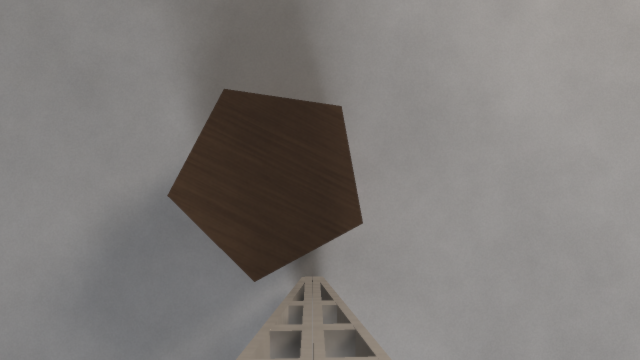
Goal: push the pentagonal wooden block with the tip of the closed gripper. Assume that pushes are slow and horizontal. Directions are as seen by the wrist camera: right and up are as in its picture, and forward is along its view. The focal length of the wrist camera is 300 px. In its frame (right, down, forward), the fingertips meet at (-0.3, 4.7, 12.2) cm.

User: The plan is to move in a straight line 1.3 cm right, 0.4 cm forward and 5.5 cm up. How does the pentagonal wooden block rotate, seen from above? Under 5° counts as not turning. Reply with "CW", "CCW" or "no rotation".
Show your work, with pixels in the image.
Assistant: The push goes from (312, 296) to (344, 161).
In the image, it goes mostly up.
The center of mass is at (277, 181). Projected to the push's height, it's at (281, 183).
The push's line passes right of the center of mass.
Pushing up, right of the center of mass, turns it counterclockwise.
Answer: CCW
